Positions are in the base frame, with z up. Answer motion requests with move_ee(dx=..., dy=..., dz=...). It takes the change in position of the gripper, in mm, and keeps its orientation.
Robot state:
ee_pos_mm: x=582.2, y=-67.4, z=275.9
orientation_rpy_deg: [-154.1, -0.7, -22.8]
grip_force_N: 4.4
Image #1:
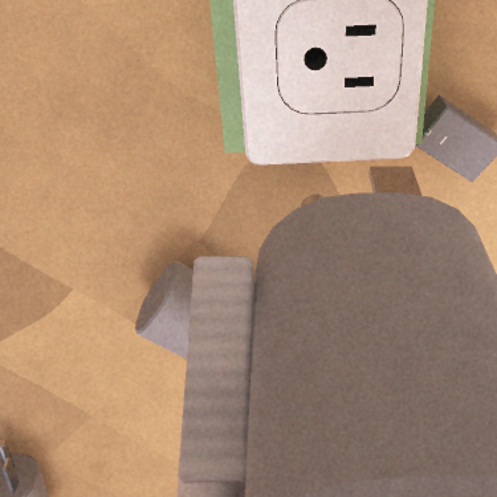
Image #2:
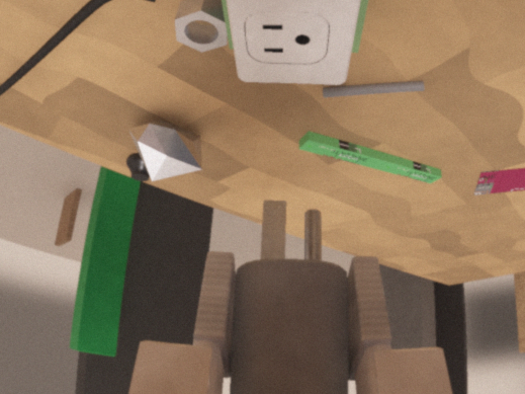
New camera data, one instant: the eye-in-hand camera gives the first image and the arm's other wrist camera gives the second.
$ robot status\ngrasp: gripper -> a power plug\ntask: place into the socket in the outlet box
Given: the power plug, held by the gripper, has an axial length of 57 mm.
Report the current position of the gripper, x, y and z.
x=582.2, y=-67.4, z=275.9
